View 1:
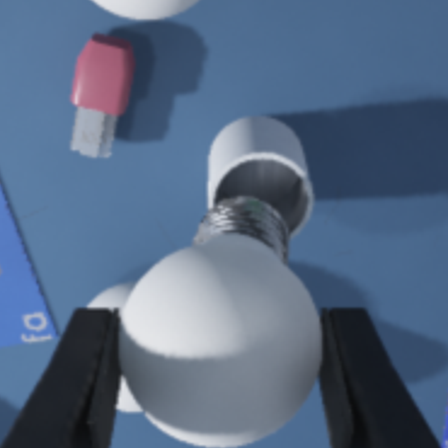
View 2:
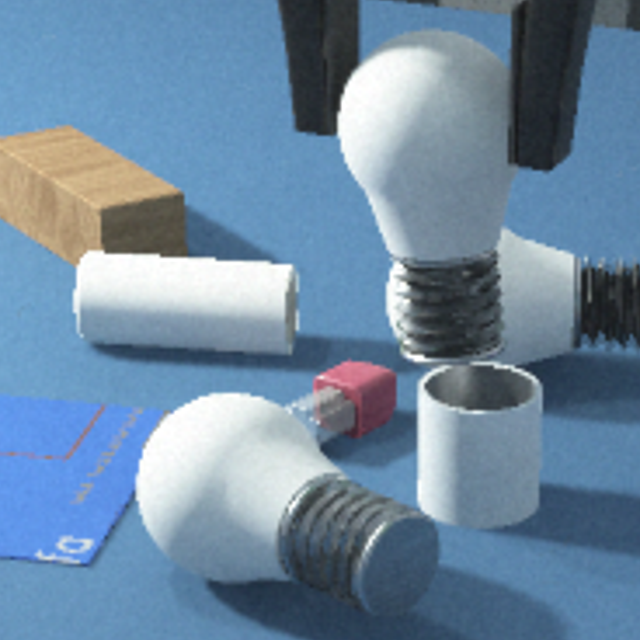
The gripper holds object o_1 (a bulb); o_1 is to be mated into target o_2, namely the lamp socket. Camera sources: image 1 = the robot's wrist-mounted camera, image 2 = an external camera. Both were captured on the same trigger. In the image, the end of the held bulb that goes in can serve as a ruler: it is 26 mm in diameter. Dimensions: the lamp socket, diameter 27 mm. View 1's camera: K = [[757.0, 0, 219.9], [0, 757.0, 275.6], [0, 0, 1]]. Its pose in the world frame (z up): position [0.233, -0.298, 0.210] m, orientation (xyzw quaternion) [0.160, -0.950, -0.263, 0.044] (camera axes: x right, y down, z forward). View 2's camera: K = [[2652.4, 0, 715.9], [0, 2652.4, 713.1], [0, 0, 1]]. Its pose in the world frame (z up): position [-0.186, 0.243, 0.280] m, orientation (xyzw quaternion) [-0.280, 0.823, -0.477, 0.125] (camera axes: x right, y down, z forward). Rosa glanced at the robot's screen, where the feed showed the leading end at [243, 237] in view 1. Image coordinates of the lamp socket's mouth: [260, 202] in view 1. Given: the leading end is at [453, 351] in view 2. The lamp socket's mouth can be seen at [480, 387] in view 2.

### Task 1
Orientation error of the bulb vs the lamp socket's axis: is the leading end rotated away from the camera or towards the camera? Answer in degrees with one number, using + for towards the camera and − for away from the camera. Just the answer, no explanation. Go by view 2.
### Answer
5.4
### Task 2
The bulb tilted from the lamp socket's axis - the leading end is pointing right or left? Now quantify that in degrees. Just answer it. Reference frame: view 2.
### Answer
5.4° right
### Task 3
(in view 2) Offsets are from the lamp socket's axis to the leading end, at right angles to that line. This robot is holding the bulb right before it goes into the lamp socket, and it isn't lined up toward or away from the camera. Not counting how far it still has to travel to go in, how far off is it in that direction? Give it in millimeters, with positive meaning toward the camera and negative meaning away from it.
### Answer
+3 mm
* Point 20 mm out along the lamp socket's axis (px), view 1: [264, 235]
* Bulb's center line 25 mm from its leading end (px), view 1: [234, 280]
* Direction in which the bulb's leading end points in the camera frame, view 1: [0.12, -0.46, 0.88]
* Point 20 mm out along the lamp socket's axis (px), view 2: [481, 310]
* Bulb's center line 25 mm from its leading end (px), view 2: [444, 248]
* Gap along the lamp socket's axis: 11 mm
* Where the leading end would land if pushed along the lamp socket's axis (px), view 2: [452, 392]
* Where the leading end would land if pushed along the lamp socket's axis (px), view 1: [242, 220]
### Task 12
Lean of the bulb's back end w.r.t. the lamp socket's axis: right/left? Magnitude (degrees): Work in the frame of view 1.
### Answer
6.6° left
